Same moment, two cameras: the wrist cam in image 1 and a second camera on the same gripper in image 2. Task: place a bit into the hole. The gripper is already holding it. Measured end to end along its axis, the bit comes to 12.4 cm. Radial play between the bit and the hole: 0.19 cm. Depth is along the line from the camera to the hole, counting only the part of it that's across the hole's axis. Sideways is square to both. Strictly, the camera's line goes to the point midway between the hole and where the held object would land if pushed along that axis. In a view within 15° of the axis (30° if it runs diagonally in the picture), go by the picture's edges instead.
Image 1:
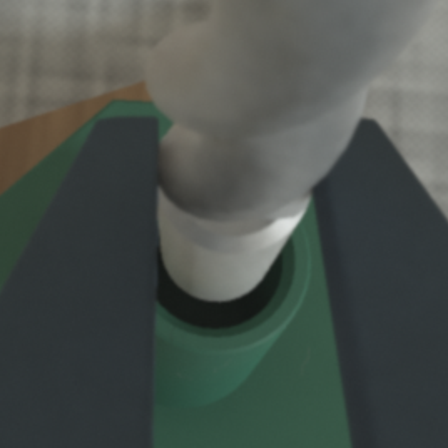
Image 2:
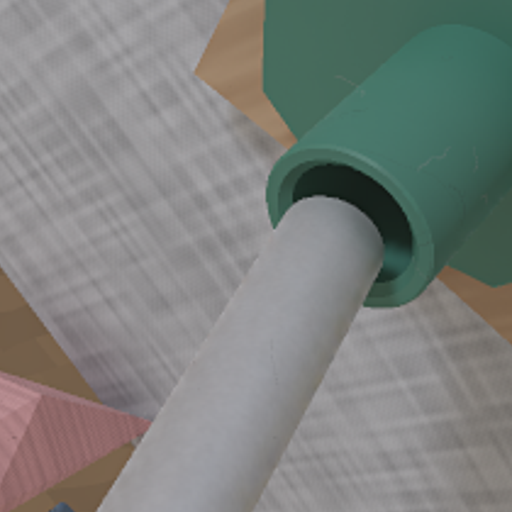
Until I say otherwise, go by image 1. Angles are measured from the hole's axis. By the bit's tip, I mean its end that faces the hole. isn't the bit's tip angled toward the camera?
no

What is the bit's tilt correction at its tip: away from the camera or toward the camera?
The tip needs 12° toward the camera.

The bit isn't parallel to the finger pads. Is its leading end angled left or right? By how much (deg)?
0°

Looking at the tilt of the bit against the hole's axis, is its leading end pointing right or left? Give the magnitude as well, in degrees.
right, 1°

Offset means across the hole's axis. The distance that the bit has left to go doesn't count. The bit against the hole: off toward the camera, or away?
away

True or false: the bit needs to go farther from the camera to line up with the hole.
False
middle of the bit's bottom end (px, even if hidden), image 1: (216, 246)
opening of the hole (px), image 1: (213, 256)
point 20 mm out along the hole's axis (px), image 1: (239, 203)
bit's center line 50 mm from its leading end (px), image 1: (231, 183)
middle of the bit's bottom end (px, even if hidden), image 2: (335, 236)
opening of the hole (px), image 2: (346, 230)
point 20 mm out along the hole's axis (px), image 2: (254, 325)
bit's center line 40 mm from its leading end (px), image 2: (204, 463)
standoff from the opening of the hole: 1 mm
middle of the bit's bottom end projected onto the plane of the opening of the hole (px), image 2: (340, 230)
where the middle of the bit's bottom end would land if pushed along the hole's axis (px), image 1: (215, 249)
